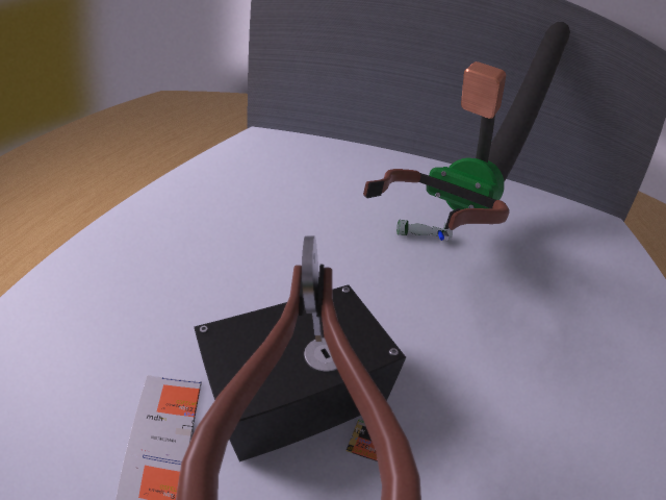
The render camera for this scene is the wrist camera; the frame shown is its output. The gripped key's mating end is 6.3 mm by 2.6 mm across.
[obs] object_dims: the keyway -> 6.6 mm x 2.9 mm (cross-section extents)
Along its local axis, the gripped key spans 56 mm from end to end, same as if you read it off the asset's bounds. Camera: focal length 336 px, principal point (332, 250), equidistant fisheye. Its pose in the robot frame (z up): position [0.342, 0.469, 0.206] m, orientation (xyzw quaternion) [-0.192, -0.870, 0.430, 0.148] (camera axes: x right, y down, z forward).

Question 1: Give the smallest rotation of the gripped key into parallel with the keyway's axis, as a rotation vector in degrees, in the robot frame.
[0, -8, 0]
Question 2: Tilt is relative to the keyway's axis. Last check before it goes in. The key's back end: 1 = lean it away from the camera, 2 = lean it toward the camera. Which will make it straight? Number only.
1
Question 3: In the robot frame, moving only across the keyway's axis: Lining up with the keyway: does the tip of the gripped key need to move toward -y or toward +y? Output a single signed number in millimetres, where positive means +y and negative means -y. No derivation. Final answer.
-7.2
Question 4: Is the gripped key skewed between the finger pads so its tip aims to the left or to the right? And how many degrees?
7.6° right
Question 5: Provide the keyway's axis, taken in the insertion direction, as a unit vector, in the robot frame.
[0.00, 0.00, -1.00]
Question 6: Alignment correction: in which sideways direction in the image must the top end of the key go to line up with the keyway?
Right
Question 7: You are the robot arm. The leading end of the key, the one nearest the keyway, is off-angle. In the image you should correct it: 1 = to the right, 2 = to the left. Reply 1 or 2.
2
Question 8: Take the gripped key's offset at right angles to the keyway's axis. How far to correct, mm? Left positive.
-3.8 mm
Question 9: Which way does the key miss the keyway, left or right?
left
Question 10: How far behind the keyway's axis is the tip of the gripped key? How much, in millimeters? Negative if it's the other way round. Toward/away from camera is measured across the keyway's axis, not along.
-10.8
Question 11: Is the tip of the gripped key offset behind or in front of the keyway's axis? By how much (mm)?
10.8 mm in front
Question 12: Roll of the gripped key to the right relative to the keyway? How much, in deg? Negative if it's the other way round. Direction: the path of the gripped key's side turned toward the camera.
-27.5
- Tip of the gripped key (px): (319, 341)
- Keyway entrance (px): (325, 353)
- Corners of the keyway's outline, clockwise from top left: (320, 349), (325, 348), (330, 357), (325, 358)
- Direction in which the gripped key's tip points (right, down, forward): [0.04, 0.77, 0.64]
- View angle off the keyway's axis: 36.4°
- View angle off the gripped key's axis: 35.2°
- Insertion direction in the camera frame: [-0.09, 0.80, 0.59]
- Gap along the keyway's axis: 23.8 mm
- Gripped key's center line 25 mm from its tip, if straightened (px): (323, 303)
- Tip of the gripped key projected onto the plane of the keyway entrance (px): (316, 369)
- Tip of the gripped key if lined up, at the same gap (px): (329, 324)
